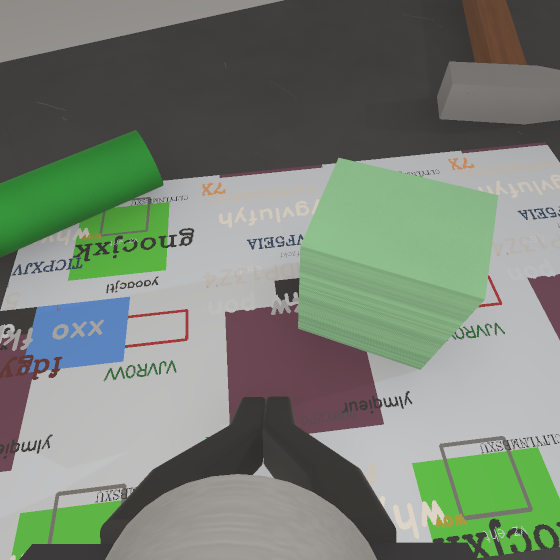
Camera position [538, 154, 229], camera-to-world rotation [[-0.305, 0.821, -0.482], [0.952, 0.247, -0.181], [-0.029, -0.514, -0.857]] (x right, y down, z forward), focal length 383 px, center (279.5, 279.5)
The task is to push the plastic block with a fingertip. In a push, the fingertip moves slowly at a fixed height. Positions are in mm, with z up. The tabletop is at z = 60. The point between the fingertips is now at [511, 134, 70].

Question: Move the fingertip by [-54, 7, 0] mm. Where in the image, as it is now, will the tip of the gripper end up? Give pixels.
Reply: [318, 305]

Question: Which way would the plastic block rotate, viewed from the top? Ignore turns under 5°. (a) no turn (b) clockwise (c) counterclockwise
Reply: b
